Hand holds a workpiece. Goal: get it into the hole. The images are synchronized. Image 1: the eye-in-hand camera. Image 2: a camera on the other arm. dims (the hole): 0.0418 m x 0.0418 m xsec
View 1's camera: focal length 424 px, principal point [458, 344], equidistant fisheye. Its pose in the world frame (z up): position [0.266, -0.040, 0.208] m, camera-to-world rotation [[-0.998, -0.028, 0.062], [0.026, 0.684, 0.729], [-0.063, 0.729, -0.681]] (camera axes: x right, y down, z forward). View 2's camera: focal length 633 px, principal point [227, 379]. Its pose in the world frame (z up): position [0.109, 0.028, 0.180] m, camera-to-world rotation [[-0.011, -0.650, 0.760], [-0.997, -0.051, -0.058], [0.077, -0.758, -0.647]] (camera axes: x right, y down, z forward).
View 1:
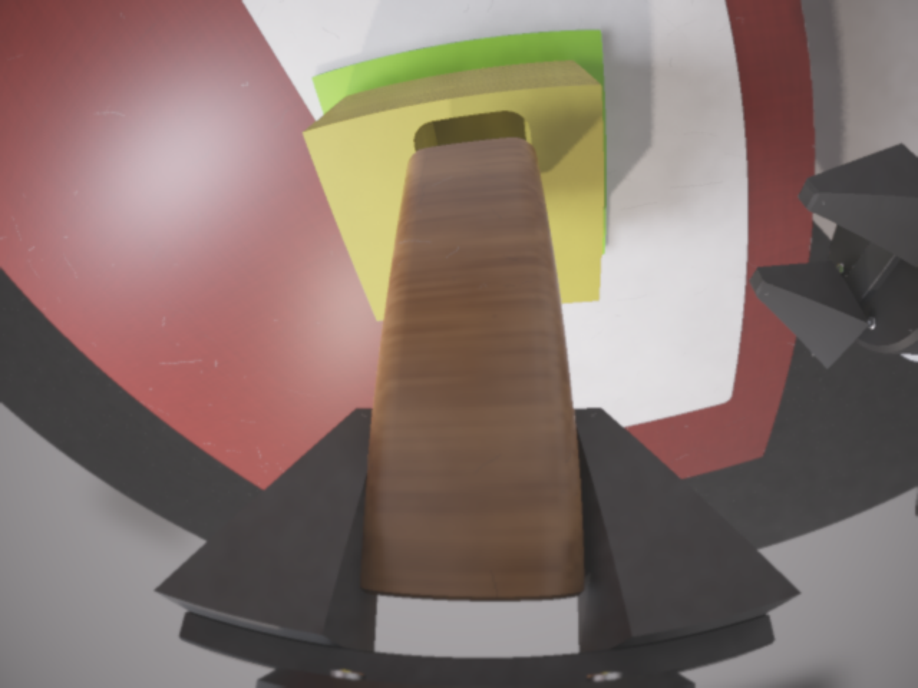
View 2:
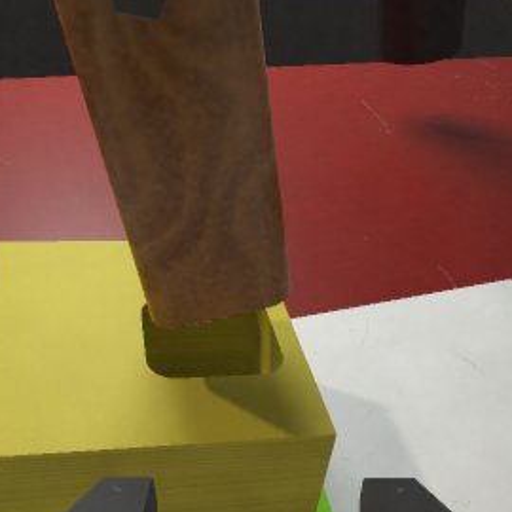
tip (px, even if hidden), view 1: [477, 190]
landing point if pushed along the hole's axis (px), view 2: [211, 334]
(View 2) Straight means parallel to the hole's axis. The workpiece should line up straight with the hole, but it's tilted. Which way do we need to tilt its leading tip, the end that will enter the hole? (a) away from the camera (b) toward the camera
b
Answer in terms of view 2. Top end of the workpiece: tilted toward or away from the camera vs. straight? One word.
toward
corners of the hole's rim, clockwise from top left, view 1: [408, 124], [527, 108], [538, 210], [433, 222]
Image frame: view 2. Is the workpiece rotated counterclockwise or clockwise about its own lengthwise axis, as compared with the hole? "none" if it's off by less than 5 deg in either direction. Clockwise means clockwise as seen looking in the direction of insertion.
none
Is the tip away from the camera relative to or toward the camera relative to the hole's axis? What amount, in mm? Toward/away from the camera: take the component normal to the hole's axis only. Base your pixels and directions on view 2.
toward, 1 mm
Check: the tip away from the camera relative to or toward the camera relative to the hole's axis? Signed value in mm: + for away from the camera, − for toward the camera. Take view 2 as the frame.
-1
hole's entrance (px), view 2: [209, 333]
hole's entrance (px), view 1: [476, 168]
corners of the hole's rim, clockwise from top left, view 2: [139, 298], [261, 295], [289, 373], [147, 379]
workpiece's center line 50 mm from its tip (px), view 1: [478, 318]
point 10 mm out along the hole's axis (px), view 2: [211, 307]
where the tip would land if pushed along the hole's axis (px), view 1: [478, 166]
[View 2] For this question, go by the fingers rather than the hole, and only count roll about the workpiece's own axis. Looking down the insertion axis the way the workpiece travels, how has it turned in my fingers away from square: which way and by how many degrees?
Counterclockwise, 7.5 degrees
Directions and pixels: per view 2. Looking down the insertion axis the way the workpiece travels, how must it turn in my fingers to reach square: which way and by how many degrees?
Clockwise, 7.5 degrees
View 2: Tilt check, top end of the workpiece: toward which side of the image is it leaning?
Left
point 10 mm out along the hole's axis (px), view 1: [475, 179]
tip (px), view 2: [215, 280]
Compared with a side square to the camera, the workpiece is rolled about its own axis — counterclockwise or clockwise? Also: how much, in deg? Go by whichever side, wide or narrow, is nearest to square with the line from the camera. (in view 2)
counterclockwise, 1.2 deg
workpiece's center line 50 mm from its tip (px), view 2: [179, 107]
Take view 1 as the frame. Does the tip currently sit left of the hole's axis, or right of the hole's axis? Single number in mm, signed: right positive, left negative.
1
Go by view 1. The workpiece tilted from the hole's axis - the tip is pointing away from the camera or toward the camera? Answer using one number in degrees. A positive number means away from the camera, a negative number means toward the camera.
-13.5
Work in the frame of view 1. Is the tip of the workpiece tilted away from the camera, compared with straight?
No
